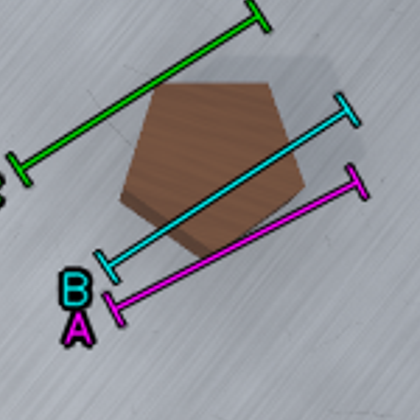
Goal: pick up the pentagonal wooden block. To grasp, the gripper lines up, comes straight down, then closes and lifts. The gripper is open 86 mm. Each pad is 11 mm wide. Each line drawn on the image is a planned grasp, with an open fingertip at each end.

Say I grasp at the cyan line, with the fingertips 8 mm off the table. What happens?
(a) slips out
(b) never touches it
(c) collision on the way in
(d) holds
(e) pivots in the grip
d
